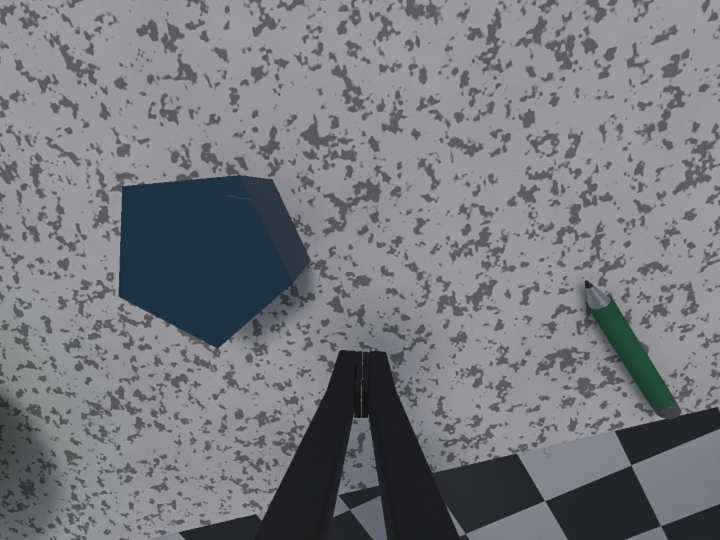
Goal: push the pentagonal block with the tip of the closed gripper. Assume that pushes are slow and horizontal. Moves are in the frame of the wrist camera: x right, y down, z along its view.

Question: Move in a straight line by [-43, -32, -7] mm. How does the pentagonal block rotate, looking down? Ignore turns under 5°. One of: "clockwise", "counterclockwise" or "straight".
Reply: straight

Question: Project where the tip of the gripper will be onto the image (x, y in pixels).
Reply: [255, 287]

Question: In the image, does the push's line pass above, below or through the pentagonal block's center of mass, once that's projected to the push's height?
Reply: Through it
